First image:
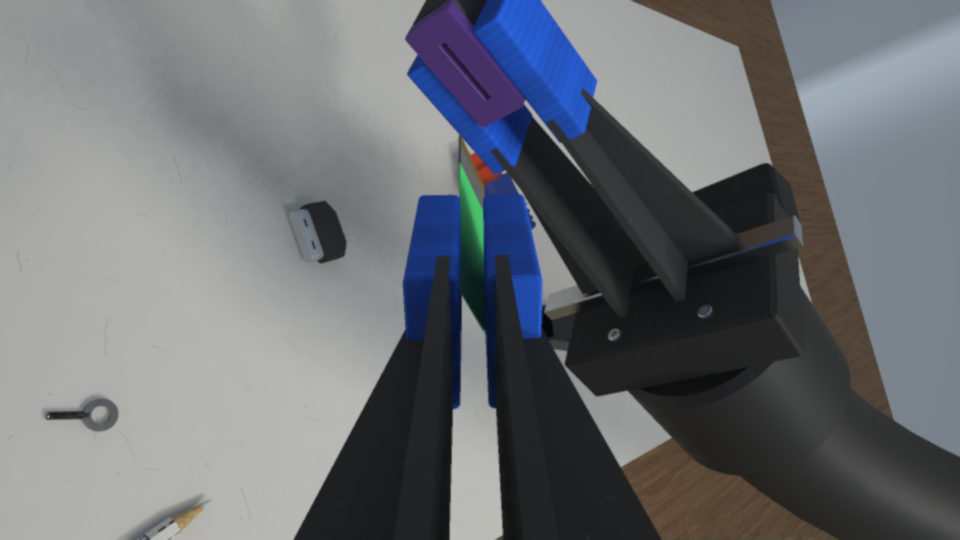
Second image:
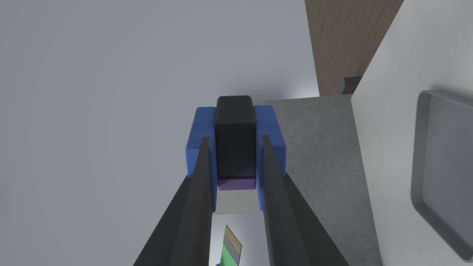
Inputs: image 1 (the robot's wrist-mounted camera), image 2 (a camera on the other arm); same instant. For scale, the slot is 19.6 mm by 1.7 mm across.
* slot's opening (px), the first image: (465, 72)
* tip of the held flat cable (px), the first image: (472, 162)
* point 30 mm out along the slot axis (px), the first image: (435, 142)
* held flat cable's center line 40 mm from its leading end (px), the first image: (473, 288)
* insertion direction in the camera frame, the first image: [0.22, -0.75, 0.62]
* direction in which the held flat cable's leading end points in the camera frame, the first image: [-0.02, -0.78, 0.62]
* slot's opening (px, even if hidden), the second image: (236, 170)
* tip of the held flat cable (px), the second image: (233, 234)
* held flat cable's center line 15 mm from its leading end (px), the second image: (228, 263)
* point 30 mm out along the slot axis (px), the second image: (238, 224)
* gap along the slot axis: 27.5 mm
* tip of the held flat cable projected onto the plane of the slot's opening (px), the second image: (231, 182)
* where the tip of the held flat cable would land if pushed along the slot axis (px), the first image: (495, 97)
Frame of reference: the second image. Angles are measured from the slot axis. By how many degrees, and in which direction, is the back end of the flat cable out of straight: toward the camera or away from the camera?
10°, toward the camera
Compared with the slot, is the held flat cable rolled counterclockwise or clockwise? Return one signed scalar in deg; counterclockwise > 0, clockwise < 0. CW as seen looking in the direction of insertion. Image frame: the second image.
-22
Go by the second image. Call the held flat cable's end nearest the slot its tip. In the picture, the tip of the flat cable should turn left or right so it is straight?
left
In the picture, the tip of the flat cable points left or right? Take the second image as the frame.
right
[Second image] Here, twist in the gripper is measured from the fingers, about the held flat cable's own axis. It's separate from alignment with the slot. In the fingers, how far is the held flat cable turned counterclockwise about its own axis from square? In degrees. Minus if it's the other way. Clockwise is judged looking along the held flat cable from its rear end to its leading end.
18
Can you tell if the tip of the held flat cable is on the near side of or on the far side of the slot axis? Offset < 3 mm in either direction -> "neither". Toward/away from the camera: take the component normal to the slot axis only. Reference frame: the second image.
near side
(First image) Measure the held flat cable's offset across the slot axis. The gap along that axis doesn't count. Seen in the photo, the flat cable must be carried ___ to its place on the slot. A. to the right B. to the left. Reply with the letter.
B
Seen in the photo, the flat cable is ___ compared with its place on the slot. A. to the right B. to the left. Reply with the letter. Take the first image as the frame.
A
